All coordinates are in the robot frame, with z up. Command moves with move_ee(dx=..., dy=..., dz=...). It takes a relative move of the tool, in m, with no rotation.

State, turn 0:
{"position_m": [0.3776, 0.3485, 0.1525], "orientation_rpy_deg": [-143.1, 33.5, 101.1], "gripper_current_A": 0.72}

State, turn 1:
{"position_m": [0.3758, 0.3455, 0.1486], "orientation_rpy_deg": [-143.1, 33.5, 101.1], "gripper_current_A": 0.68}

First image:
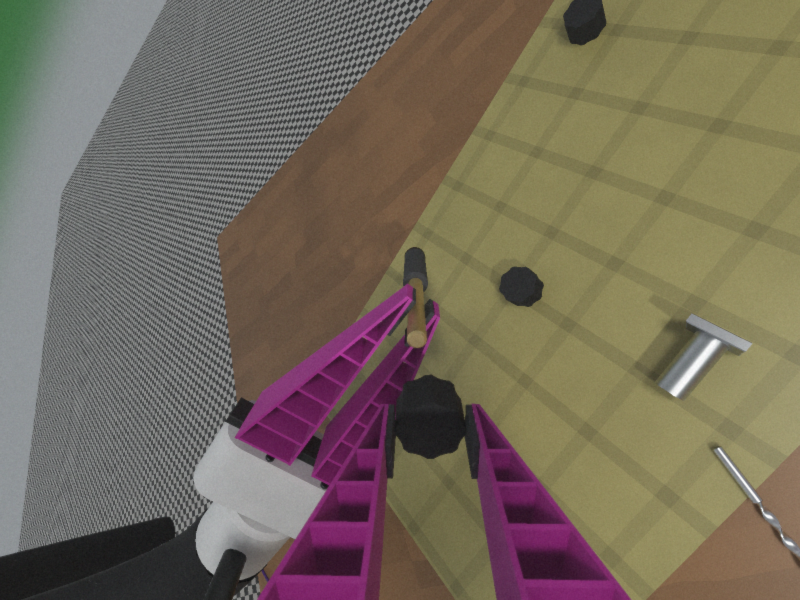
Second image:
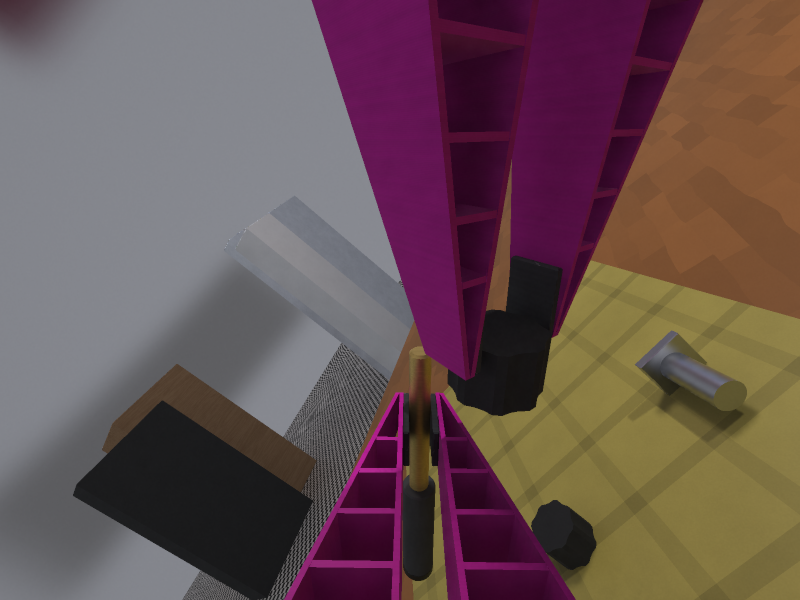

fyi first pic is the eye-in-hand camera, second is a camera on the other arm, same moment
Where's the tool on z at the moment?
0.1486
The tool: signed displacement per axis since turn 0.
[-0.0018, -0.0030, -0.0039]
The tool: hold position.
move_ee(dx=0.0000, dy=0.0000, dz=0.0000)
